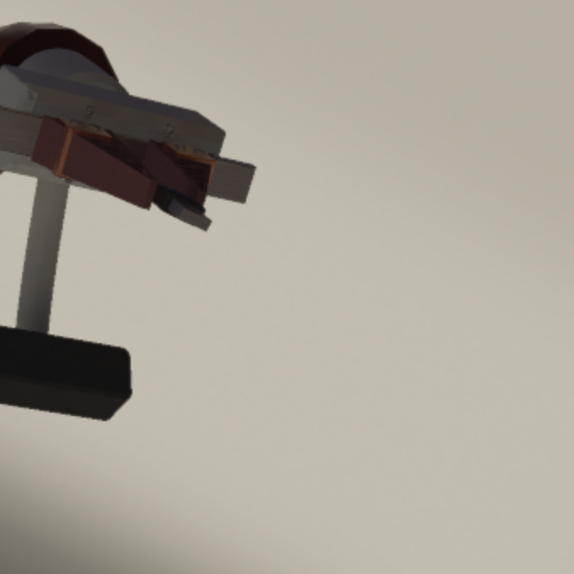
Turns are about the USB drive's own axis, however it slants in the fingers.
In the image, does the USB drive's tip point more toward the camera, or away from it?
toward
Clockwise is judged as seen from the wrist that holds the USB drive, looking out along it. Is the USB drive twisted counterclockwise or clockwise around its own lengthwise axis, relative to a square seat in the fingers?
counterclockwise
